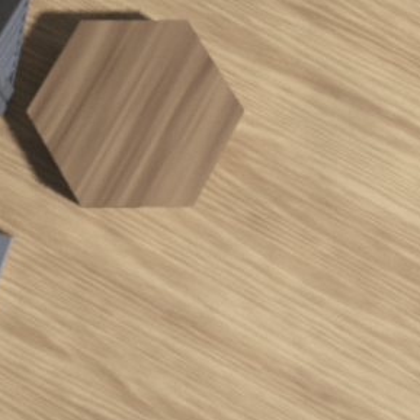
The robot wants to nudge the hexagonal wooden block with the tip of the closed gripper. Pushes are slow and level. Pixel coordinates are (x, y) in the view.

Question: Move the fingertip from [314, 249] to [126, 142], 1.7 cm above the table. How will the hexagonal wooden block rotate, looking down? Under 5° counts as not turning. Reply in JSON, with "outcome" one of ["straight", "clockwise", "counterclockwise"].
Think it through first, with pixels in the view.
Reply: In the view, it goes mostly left.
The center of mass is at [133, 116].
The push's line passes below the center of mass.
Pushing left, below the center of mass, turns it clockwise.
Answer: {"outcome": "clockwise"}
